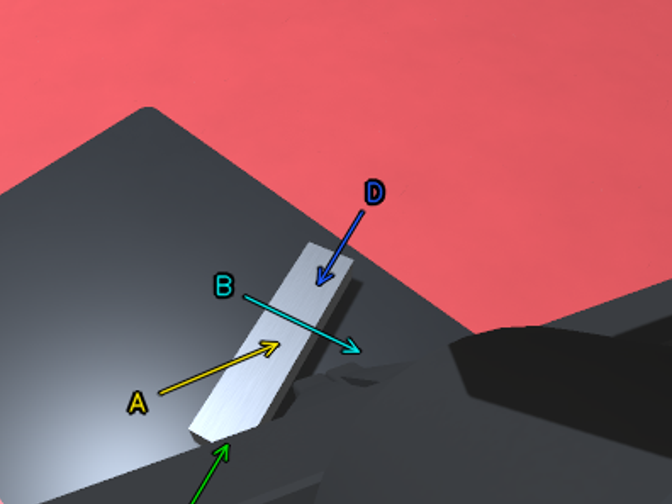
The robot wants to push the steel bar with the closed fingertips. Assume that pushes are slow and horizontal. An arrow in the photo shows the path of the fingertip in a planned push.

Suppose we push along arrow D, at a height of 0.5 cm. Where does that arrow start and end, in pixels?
From [362, 212] to [319, 283]

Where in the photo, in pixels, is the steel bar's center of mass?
[278, 345]

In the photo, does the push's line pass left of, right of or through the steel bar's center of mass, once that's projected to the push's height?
Through it

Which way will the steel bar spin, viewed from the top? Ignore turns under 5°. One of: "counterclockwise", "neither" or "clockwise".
neither
